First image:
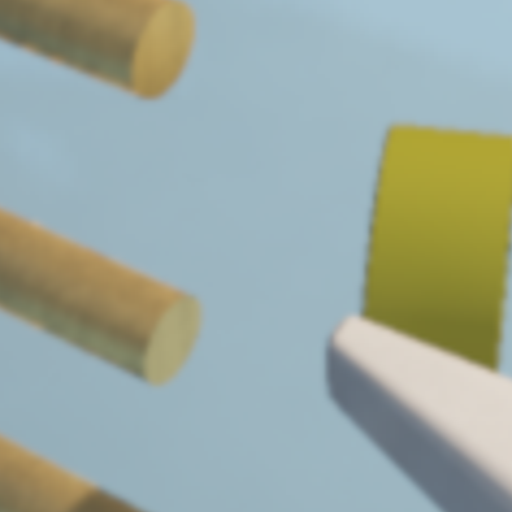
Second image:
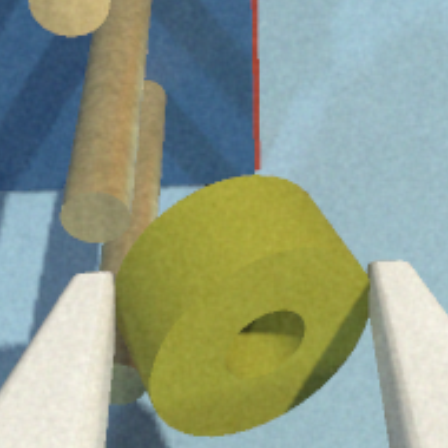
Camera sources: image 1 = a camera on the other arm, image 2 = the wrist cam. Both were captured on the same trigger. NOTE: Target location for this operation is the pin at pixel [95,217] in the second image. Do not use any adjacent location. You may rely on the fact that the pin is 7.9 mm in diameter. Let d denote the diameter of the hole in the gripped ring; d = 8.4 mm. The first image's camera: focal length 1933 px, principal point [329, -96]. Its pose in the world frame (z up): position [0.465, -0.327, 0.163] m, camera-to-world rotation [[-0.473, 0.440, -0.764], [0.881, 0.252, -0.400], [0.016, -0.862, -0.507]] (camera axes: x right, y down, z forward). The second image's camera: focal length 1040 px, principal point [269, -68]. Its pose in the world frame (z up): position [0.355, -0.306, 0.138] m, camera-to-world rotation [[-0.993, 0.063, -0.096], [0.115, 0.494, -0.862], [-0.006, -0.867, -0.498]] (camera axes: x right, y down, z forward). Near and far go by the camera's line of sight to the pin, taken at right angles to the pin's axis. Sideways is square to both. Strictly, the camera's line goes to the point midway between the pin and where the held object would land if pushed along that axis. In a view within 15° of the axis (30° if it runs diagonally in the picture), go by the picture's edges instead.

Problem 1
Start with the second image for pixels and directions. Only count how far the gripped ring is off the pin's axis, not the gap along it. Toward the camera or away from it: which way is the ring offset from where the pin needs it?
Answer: Toward
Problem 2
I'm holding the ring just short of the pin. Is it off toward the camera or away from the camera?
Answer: It's off toward the camera.
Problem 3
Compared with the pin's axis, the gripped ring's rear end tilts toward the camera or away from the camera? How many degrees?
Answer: Toward, 3°
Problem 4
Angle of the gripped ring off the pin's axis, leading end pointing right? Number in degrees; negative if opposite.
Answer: -23
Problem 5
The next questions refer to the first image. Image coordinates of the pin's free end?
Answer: [174, 340]
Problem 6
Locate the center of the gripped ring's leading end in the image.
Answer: [377, 260]
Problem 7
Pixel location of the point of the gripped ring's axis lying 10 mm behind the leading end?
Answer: [496, 273]
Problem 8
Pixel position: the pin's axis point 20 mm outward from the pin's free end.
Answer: [382, 439]
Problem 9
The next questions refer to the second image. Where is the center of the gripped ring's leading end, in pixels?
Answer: [219, 265]
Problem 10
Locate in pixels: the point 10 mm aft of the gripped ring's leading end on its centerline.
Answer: [261, 338]
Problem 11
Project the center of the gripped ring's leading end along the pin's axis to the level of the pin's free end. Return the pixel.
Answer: [219, 188]
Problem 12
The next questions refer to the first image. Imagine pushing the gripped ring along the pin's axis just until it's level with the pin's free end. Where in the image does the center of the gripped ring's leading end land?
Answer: [269, 213]
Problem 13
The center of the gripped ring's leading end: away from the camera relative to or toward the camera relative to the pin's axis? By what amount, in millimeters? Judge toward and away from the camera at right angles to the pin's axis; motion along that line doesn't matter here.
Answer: Away, 7 mm
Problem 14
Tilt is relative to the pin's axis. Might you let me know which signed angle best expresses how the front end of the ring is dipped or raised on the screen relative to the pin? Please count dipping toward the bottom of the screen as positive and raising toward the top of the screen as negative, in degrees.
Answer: +17°
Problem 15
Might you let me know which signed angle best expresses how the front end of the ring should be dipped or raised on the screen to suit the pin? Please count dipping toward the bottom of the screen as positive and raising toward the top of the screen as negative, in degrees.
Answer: -17°
